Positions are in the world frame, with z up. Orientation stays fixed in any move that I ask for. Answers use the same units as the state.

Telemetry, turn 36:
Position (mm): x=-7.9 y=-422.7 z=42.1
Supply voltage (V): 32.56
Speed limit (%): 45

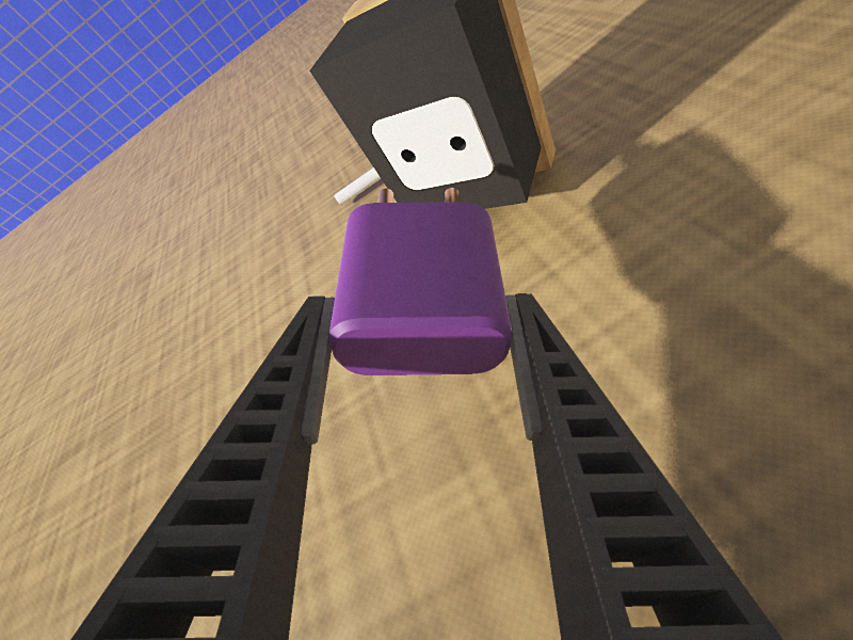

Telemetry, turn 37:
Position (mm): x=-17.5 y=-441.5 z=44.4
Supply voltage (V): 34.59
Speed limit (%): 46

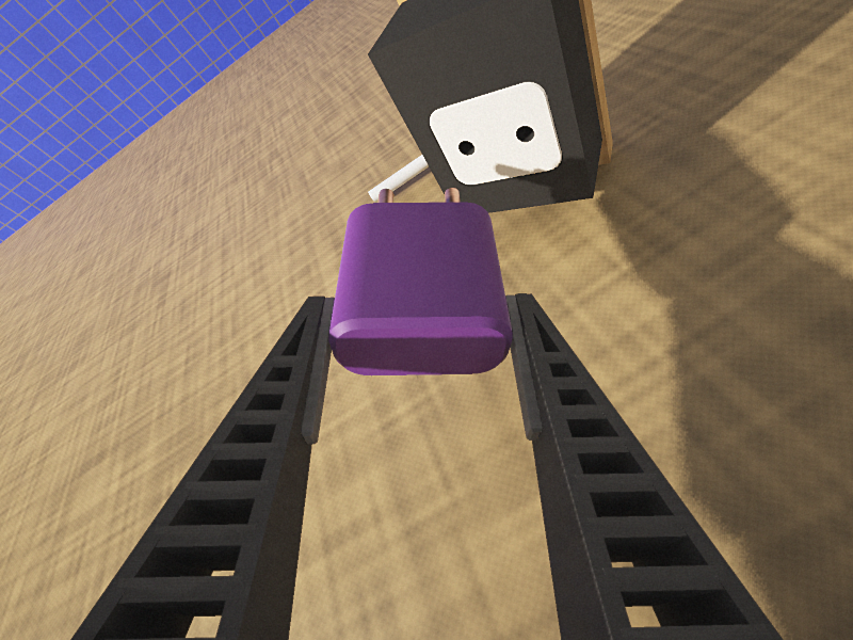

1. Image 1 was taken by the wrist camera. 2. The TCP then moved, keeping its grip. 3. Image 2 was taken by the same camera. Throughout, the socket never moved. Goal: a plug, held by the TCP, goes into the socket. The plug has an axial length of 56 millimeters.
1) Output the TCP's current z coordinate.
44.4 mm
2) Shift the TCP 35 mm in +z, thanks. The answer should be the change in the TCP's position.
x=0.0 y=0.0 z=35.0
